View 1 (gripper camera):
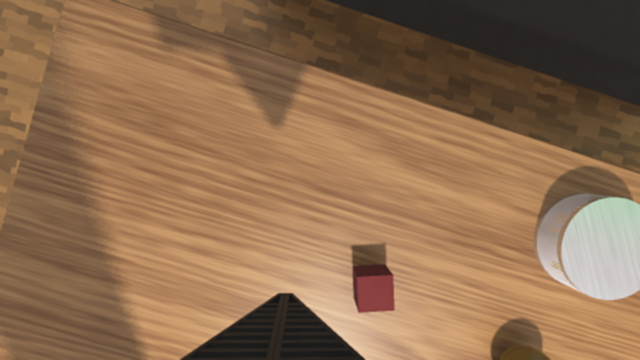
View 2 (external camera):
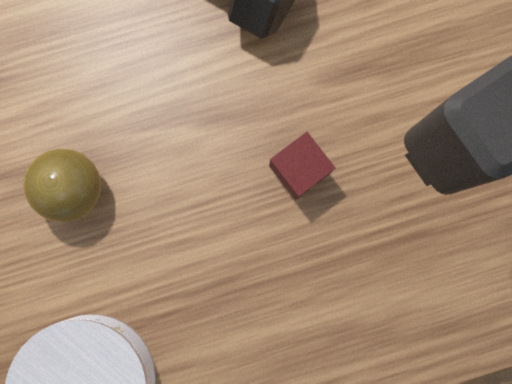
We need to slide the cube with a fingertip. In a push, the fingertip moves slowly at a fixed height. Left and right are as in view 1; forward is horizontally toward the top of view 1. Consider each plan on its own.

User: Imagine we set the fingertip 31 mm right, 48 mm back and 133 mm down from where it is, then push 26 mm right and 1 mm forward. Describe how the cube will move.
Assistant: It slides, and turns counterclockwise by about 5° (seen from above).

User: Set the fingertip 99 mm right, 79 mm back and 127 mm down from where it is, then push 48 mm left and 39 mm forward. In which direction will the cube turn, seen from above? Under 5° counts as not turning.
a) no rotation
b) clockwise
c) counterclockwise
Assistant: b

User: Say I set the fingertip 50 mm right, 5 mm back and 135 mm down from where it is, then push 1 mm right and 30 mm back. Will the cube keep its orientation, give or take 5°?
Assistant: No.

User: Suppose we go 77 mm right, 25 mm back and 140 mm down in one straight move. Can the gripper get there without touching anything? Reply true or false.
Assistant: false

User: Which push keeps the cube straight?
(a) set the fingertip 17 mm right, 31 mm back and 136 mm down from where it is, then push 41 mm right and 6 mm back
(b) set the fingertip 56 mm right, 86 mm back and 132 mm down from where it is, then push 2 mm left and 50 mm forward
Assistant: (a)
